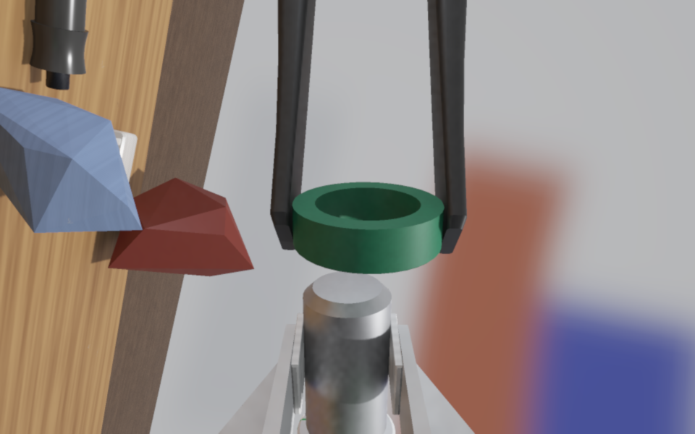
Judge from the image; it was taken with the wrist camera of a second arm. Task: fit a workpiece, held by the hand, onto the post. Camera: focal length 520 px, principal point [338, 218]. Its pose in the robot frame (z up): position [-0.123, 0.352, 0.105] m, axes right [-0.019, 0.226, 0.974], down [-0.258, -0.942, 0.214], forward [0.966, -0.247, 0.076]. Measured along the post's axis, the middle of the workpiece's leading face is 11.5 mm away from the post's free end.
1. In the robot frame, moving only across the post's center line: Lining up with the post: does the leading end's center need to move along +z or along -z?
-z

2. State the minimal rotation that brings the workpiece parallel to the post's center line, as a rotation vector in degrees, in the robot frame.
[0, 0, 0]

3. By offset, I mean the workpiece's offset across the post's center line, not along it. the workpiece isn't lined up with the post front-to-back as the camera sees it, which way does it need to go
back, away from the camera

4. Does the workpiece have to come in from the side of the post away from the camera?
No

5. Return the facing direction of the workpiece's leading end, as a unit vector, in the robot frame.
[0.09, -0.97, 0.23]

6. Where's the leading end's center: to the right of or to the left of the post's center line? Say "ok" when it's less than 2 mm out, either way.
right

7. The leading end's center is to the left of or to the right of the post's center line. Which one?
right

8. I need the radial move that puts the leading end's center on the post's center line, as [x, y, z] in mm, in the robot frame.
[4.7, -0.4, -3.4]
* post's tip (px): [347, 286]
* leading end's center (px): [366, 242]
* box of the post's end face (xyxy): [312, 271, 381, 303]
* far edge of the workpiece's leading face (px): [366, 218]
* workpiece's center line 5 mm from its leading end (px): [367, 217]
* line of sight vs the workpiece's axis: 67.5 degrees
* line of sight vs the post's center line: 62.7 degrees
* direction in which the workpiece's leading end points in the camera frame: [0.00, 0.94, 0.34]
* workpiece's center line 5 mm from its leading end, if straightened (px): [367, 217]
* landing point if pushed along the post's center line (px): [365, 297]
